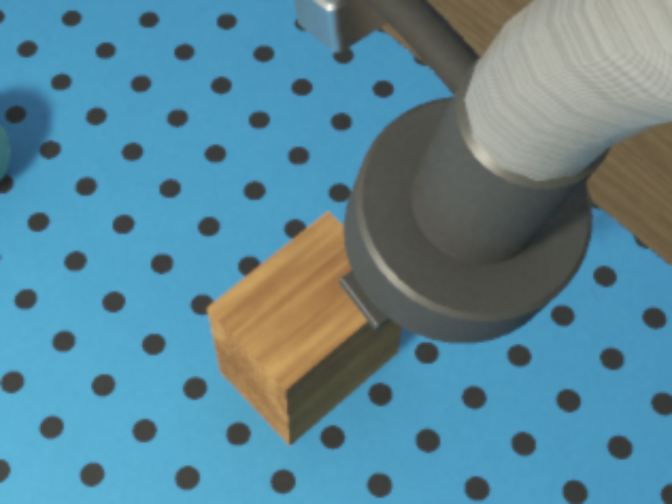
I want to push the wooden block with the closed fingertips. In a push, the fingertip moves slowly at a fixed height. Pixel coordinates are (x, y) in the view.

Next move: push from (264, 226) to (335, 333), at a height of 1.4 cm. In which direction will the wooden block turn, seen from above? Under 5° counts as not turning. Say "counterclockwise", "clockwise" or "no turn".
clockwise
